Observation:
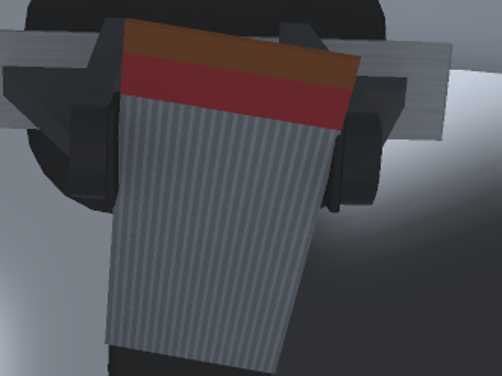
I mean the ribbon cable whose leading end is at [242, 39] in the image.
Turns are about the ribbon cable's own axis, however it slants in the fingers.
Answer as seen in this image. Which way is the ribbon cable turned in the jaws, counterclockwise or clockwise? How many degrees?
clockwise, 8°

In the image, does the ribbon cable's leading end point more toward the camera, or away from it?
toward

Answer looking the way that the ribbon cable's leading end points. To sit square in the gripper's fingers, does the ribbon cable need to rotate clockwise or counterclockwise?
clockwise
